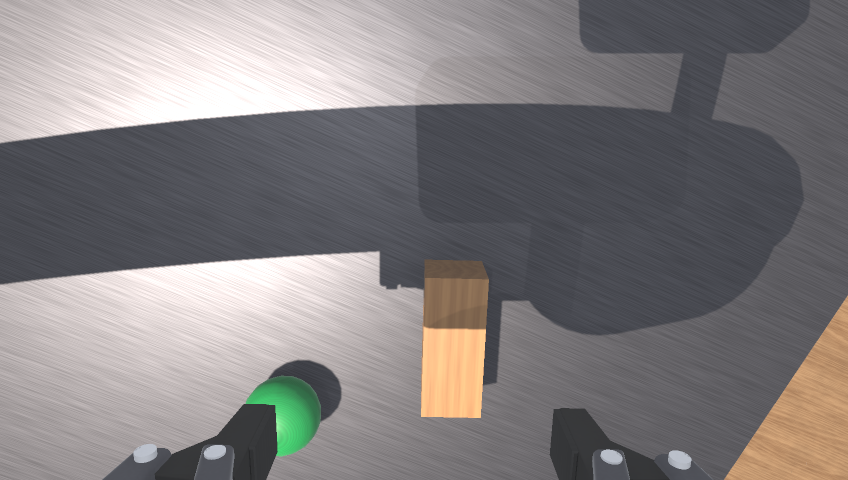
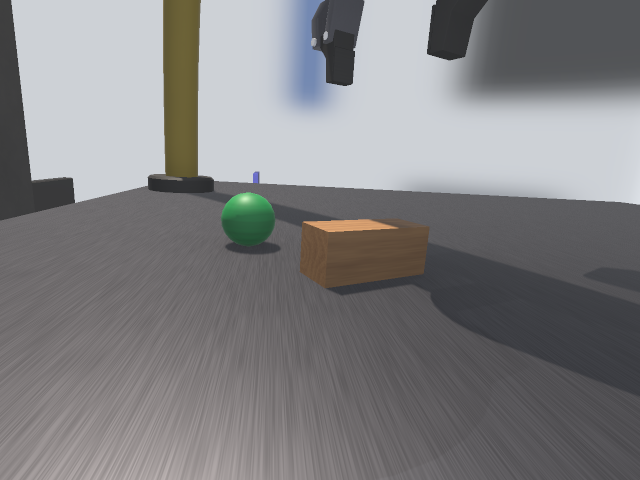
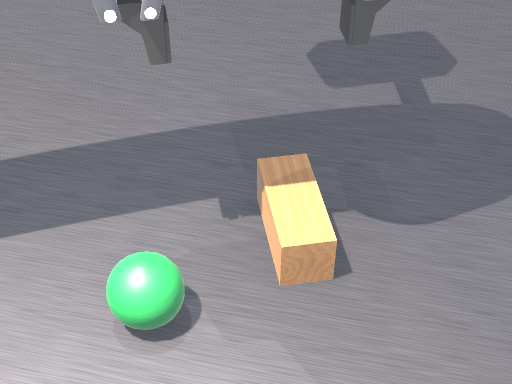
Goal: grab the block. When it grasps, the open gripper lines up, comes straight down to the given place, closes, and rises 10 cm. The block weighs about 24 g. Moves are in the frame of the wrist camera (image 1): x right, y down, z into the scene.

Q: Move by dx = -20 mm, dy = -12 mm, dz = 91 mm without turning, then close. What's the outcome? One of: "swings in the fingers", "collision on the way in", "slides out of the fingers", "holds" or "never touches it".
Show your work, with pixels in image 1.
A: Open fingertips: (287, 327) and (456, 329)
Their height above the table: 11 mm
Way in: a finger hits the block at (460, 328).
Answer: collision on the way in
